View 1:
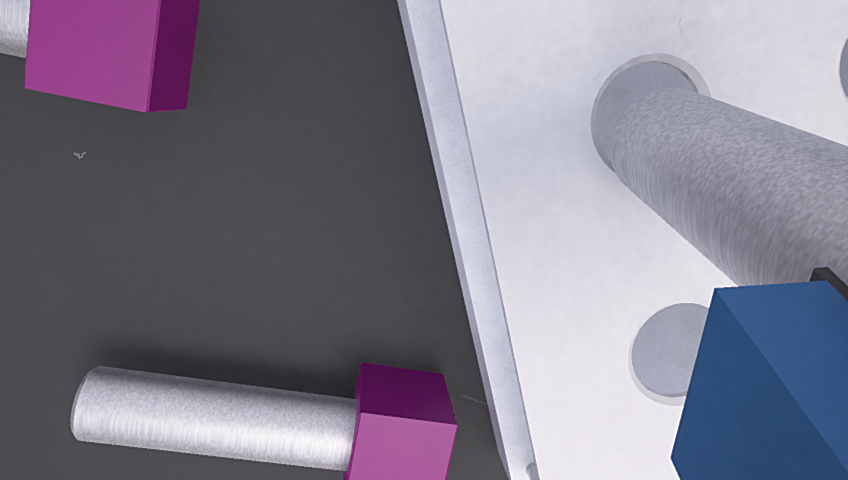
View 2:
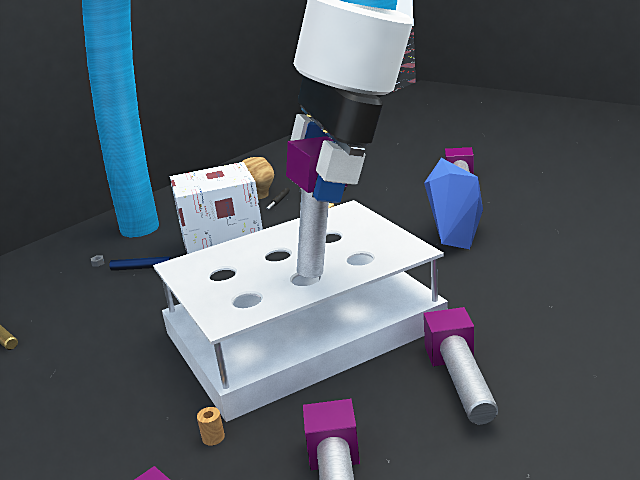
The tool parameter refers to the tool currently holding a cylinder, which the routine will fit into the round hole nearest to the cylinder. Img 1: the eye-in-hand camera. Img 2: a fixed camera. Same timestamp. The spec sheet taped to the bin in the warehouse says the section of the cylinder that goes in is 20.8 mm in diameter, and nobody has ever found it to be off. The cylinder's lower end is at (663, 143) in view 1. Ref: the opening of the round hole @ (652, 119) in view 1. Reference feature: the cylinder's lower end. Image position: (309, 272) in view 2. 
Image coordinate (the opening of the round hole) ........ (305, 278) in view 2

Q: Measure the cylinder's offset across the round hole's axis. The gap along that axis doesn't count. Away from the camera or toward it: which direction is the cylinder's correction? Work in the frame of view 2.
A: Toward the camera.
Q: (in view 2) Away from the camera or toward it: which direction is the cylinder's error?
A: Away from the camera.
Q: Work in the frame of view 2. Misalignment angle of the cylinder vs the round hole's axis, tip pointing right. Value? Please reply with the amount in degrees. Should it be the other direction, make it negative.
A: -10
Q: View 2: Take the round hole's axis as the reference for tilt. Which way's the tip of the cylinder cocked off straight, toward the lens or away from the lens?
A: Away
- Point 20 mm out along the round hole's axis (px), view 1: (708, 123)
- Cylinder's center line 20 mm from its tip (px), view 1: (712, 172)
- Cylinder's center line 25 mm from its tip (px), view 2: (311, 244)
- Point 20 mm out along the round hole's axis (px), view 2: (302, 255)
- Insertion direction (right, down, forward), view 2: [0.10, 0.89, 0.45]
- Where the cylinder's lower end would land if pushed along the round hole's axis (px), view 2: (310, 276)
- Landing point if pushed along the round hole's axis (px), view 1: (654, 141)
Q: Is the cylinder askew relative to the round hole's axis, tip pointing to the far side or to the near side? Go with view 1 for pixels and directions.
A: Far side
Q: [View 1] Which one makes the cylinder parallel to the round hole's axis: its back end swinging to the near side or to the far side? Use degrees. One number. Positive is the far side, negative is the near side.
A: 2
